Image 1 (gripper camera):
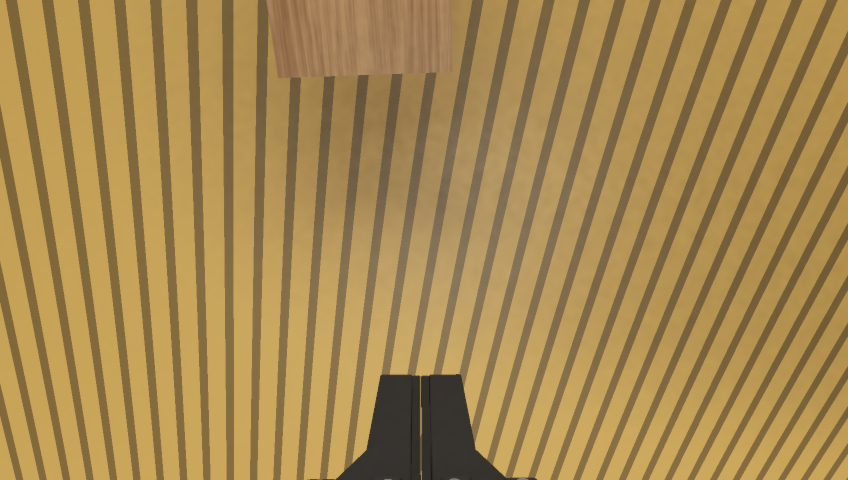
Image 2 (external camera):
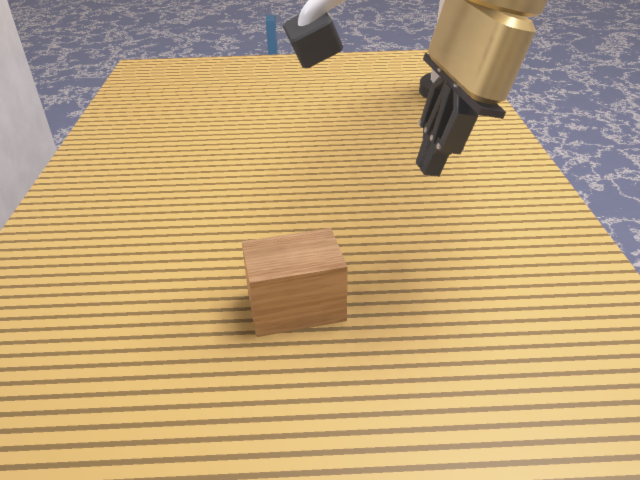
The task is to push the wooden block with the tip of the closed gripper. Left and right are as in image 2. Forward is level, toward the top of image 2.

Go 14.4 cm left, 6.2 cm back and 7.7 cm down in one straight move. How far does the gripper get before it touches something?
About 12.4 cm
